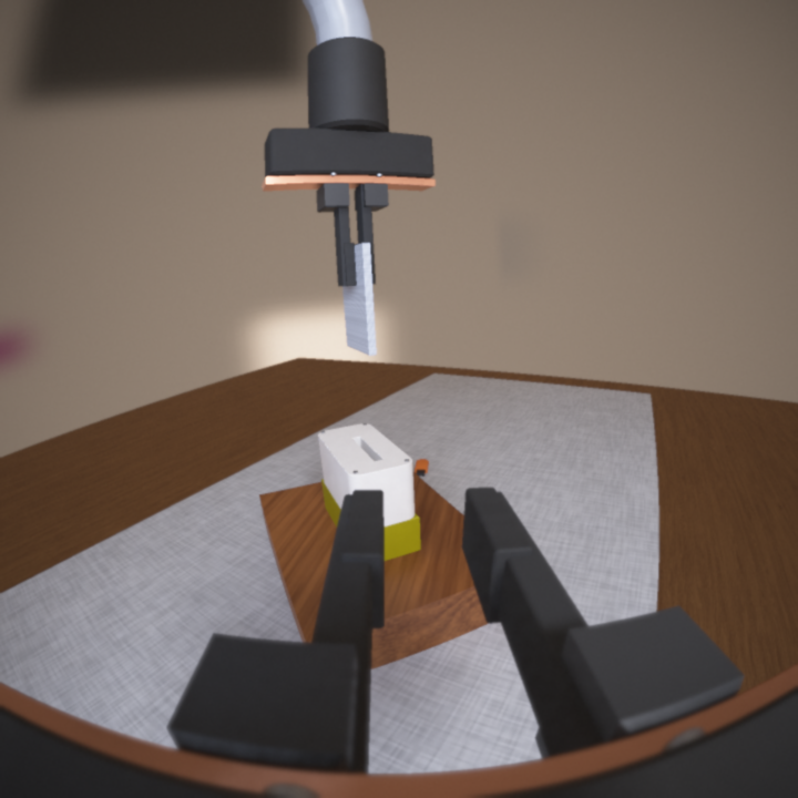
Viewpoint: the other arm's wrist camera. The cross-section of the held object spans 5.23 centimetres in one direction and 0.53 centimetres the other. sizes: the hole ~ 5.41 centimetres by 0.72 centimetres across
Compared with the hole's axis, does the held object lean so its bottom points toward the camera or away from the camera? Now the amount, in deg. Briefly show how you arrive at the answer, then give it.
If it were straight, the held object would be seen about 80° from end-on
It's seen about 80° from end-on
Its back end leans 80 - 80 = 0°
=> 0°

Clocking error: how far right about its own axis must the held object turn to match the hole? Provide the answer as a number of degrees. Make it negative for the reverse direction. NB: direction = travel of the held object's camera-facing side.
0
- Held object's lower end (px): (360, 350)
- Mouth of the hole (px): (366, 447)
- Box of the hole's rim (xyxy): [352, 436, 383, 461]
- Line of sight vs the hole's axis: 67°
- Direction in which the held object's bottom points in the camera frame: [0.05, 0.96, 0.28]
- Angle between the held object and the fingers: 0°
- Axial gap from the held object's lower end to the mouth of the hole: 80.2 mm
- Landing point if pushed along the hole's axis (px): (368, 449)
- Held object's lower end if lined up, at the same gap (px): (359, 349)
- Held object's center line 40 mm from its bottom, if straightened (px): (357, 297)
